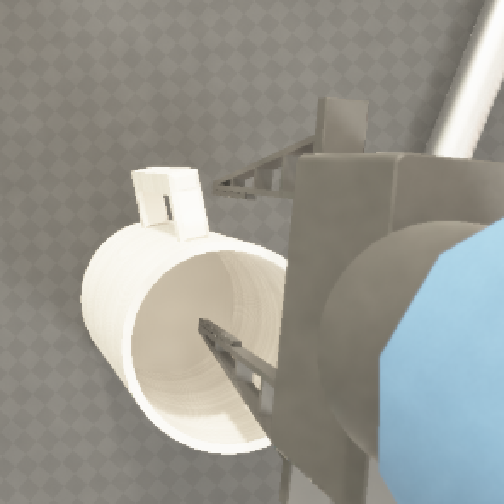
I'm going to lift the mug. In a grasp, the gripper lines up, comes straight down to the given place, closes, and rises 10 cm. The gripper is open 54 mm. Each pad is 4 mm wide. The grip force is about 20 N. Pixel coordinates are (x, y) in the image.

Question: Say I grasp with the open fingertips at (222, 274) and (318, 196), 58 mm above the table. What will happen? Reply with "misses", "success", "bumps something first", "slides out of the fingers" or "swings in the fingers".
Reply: success
